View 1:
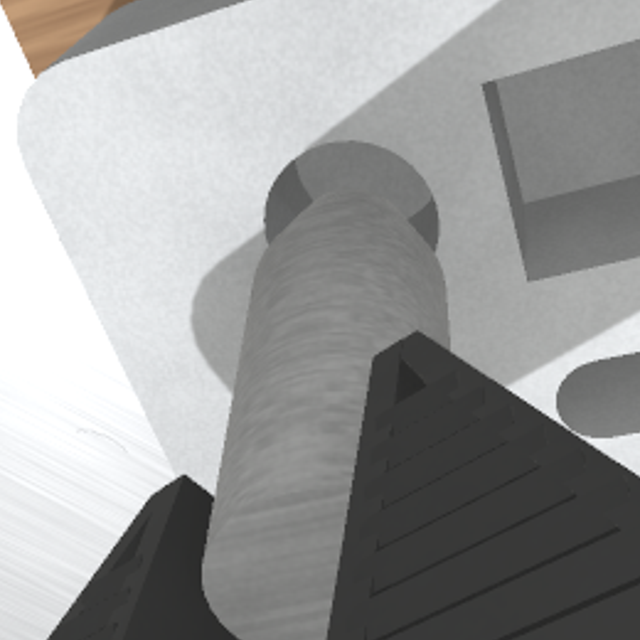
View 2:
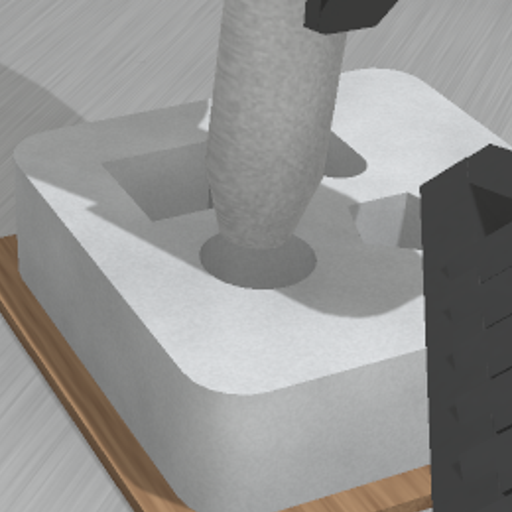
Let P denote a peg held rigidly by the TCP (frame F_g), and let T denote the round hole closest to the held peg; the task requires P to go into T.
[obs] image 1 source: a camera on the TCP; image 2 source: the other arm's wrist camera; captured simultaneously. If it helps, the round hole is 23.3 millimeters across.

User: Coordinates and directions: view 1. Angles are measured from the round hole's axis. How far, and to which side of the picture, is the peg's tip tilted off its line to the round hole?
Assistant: 5.8° to the left
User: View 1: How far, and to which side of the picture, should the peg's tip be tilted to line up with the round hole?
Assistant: 5.8° to the right
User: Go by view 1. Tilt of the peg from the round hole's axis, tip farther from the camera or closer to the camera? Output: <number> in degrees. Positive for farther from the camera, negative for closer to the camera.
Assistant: -3.8
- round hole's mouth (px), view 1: (350, 227)
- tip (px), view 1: (352, 238)
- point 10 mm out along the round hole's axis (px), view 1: (342, 260)
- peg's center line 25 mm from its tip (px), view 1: (346, 352)
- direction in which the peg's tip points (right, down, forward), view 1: [0.05, -0.66, 0.75]
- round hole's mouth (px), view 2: (257, 257)
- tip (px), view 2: (254, 232)
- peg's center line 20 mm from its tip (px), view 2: (268, 136)
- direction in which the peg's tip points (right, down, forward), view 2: [-0.09, 0.82, 0.56]
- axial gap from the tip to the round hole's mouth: 5 mm
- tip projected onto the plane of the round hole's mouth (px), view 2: (252, 255)
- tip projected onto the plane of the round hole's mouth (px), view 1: (356, 221)
